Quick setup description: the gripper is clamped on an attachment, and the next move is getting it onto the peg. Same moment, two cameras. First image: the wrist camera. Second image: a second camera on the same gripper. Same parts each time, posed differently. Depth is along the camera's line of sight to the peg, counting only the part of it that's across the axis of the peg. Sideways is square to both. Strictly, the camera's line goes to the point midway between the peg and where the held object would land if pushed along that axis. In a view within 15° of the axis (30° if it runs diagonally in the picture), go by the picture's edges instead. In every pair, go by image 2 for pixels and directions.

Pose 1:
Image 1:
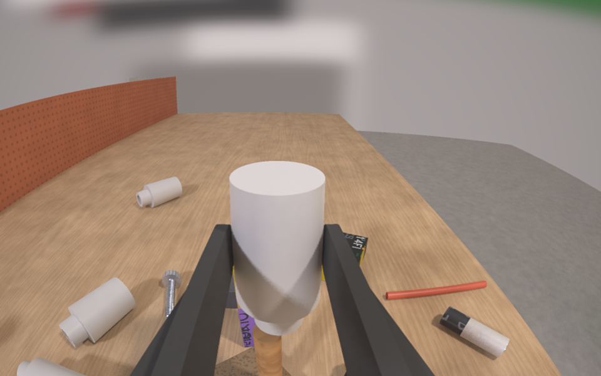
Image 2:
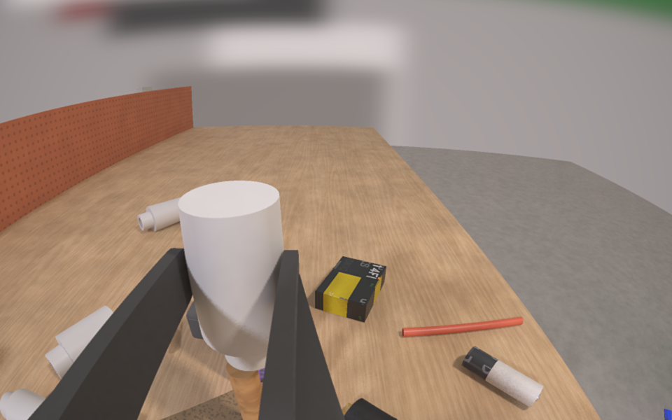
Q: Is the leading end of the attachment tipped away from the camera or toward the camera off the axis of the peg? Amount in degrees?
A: 0.0°

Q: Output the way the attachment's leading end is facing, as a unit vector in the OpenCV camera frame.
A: [-0.03, 0.92, 0.39]

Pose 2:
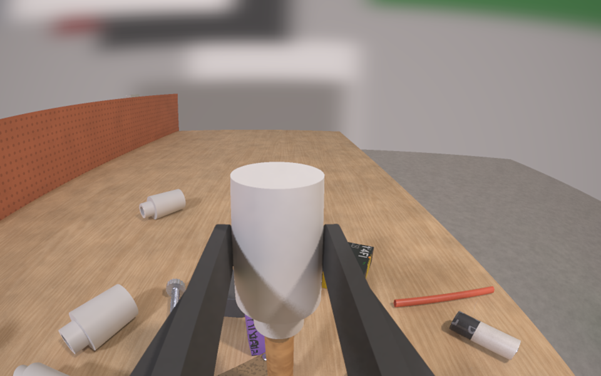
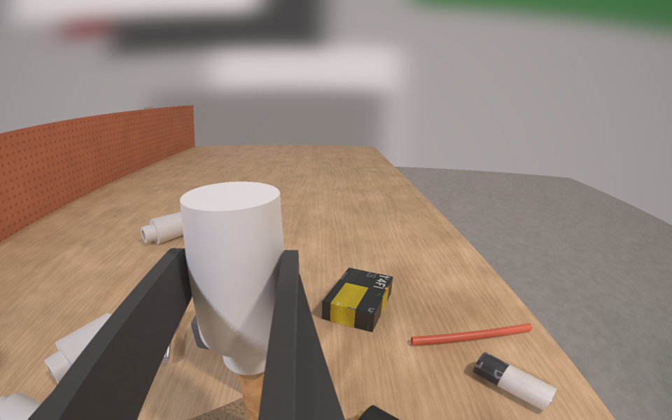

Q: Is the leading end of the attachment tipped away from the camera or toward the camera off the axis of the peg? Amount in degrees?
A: 0.0°

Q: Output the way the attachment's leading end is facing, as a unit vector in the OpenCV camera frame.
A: [-0.03, 0.94, 0.33]

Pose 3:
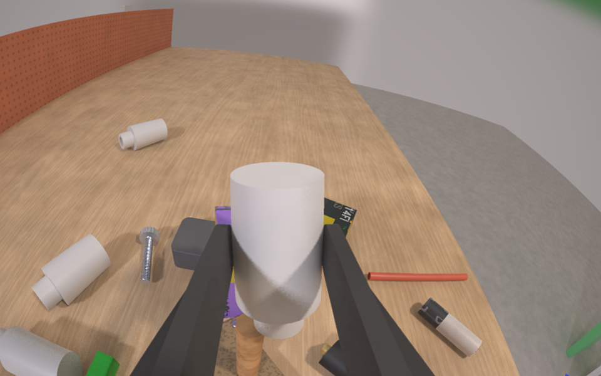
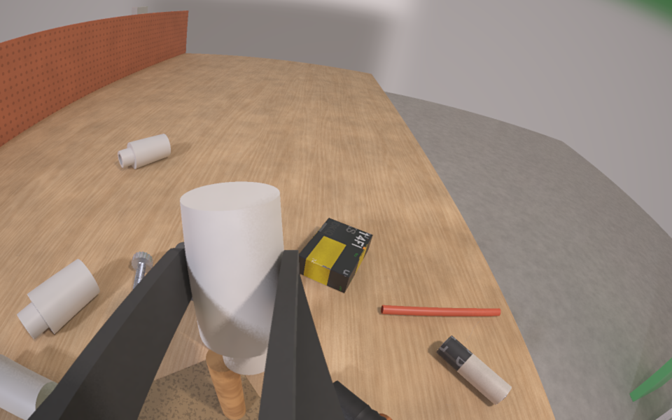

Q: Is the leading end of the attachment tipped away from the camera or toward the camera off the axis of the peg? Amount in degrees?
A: toward, 16.9°

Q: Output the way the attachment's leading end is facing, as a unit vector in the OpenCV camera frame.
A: [-0.03, 0.94, 0.33]

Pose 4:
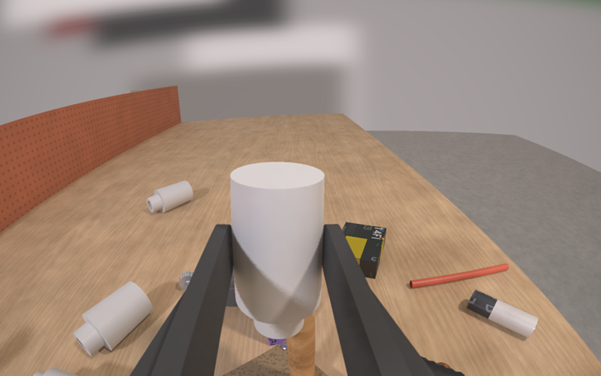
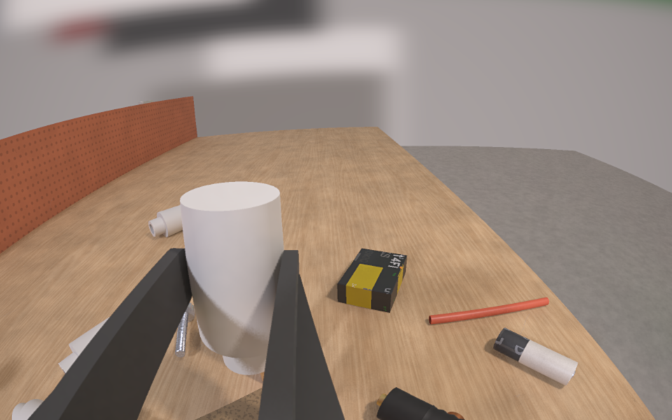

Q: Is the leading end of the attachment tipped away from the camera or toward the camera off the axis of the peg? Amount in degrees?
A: toward, 1.7°

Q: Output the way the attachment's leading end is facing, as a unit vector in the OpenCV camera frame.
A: [-0.03, 0.94, 0.33]
